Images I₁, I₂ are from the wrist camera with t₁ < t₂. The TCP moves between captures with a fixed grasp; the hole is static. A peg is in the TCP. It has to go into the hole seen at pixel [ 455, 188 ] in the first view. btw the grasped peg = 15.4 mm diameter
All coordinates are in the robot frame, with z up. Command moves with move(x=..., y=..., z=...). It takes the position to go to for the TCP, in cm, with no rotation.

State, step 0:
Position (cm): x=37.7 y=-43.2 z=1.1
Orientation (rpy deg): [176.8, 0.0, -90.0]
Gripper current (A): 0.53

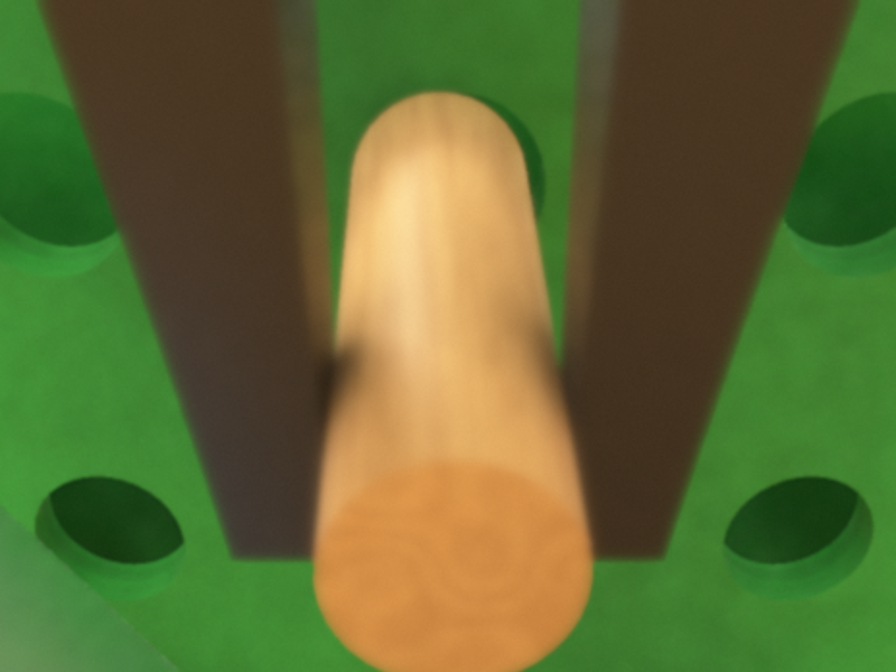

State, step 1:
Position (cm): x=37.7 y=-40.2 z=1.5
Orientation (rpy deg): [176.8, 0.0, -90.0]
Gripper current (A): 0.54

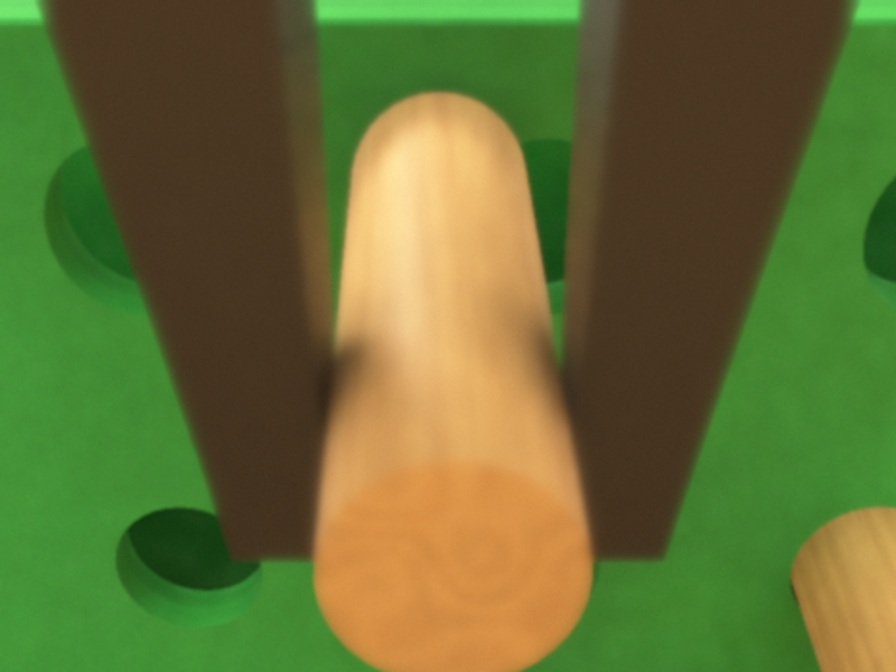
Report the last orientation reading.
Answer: [176.8, 0.0, -90.0]

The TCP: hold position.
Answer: move(x=37.7, y=-40.2, z=1.5)

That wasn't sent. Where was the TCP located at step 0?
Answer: x=37.7 y=-43.2 z=1.1
